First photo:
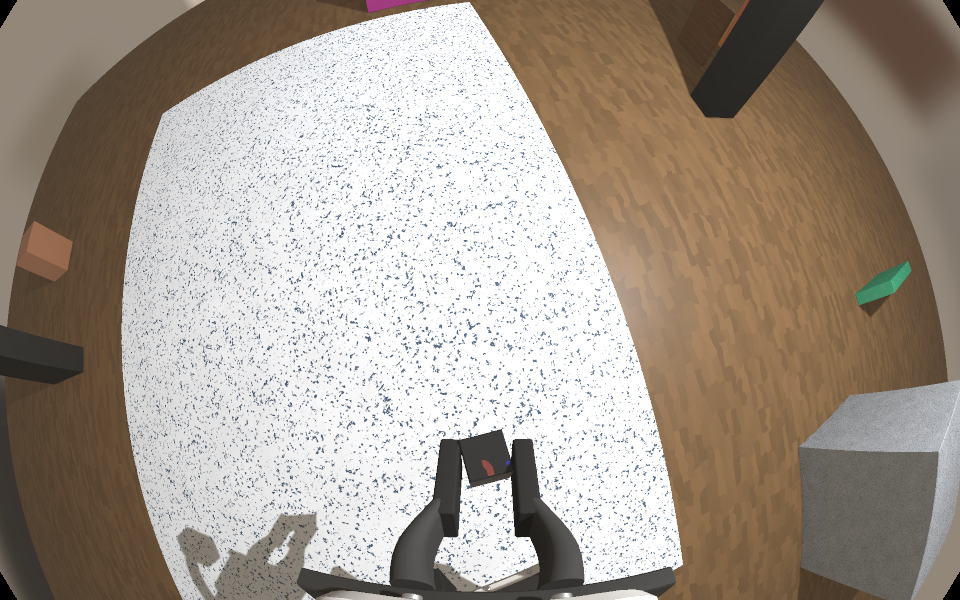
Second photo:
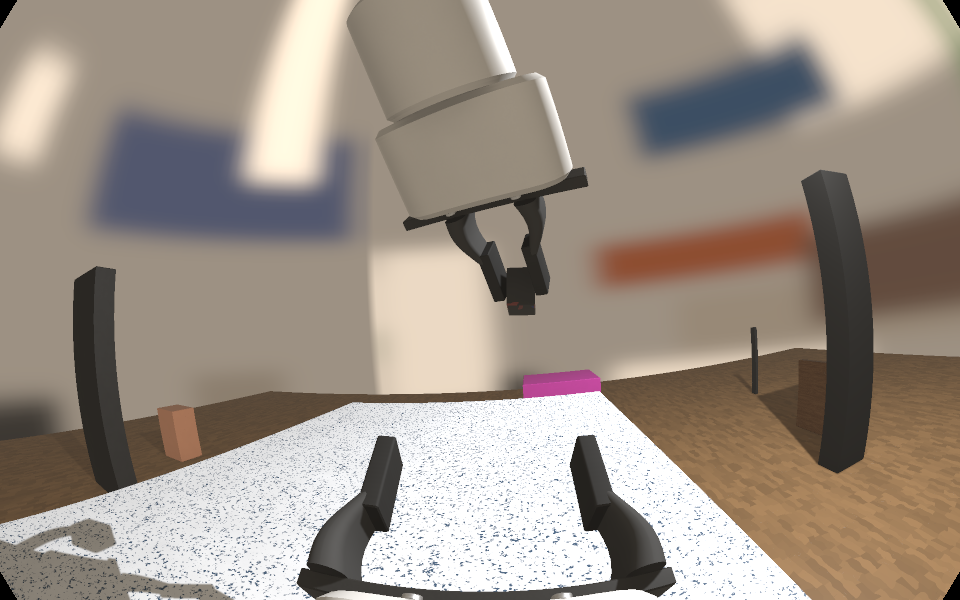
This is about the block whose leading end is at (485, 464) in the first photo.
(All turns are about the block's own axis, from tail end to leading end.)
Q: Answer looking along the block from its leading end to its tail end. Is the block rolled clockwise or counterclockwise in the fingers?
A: Clockwise
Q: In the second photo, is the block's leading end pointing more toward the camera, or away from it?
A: Toward
